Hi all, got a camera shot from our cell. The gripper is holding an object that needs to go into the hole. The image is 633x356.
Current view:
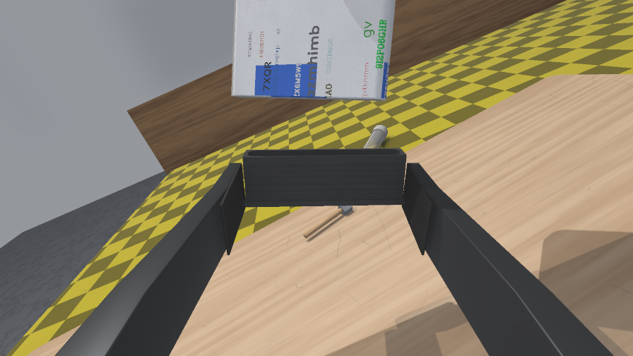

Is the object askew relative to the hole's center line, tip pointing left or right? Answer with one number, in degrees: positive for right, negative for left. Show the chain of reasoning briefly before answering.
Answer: Tip at (301, 98)
30 mm back along its center line: (306, 19)
If it were straight, that would be at (300, 15)
The difference has a component of 5.9 px right
At about 2.64 px/mm, that's 5.9 / 2.64 = 2.2 mm
Its back end leans asin(2.2 / 30) = 4° that way, so its tip points left
=> -4
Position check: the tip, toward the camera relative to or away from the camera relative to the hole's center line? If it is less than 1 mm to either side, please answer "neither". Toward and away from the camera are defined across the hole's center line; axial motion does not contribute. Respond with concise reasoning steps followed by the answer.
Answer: Tip at (301, 98), hole at (324, 152)
Gap along the axis ≈ 26.1 mm
Pushed straight in, it lands at (302, 160)
Its miss has a component of 7.7 px toward the camera
Scale that way ≈ 0.68 px/mm
Offset = 7.7 / 0.68 = 11.3 mm
=> Toward
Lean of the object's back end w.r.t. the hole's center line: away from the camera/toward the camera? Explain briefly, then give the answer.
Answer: If it were straight, the object would be seen about 82° from end-on
It's seen about 95° from end-on
Its back end leans 95 - 82 = 13° away from the camera, so its tip points toward the camera
=> Away
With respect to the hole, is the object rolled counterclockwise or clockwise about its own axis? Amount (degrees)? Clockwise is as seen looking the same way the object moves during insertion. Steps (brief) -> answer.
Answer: Across its tip, its midline runs from (236, 96) to (383, 100)
Matched to the hole, that would run from (215, 91) to (385, 104)
So it's rolled about 31° clockwise
=> Clockwise, 31°
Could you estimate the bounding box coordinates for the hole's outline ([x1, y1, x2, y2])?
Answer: [249, 149, 401, 156]
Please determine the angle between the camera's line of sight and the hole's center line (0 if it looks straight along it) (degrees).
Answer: 73°
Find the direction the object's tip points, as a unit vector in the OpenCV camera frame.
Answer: [-0.07, 0.99, 0.14]
